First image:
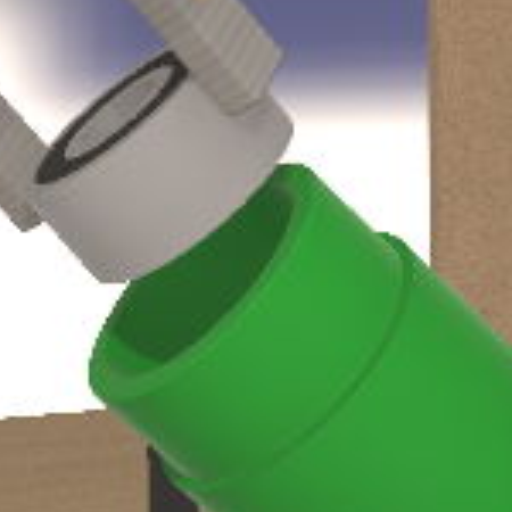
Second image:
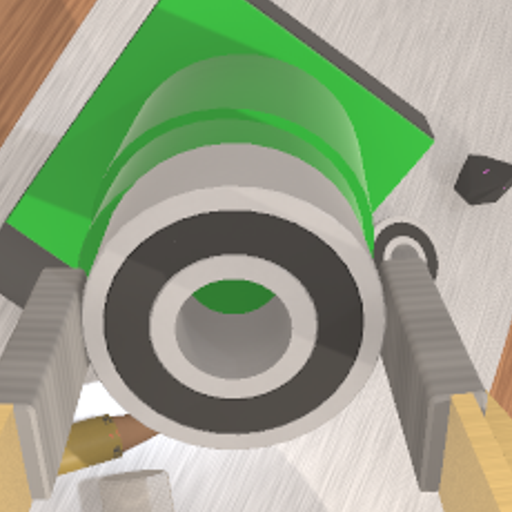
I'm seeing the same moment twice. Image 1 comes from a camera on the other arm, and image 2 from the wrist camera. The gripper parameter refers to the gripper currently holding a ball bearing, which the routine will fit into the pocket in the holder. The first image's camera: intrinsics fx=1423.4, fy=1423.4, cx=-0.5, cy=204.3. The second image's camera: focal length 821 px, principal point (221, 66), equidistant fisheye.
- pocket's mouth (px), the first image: (195, 277)
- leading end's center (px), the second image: (233, 270)
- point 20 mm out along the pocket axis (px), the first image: (105, 194)
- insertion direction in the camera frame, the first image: [0.73, 0.66, 0.21]
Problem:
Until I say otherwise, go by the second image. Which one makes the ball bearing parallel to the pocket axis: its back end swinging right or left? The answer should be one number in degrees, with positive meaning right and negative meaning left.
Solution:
-3.3
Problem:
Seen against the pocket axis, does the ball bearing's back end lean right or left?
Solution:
right
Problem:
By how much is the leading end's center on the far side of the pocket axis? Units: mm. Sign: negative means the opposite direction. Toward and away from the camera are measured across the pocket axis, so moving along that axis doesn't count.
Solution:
-10.3
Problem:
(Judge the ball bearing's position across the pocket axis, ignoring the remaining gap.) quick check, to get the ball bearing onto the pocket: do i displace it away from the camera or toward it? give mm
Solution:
away from the camera, 10.3 mm
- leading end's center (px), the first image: (191, 198)
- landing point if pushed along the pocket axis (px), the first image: (224, 229)
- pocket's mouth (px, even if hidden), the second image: (221, 299)
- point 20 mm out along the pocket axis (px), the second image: (210, 371)
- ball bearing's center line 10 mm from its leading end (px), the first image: (151, 152)
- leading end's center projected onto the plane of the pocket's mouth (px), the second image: (237, 246)
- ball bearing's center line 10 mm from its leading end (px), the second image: (233, 300)
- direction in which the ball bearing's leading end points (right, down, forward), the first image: [0.65, 0.73, 0.20]
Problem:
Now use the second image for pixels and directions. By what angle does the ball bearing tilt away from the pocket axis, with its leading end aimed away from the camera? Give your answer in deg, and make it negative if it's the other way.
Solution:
5.3
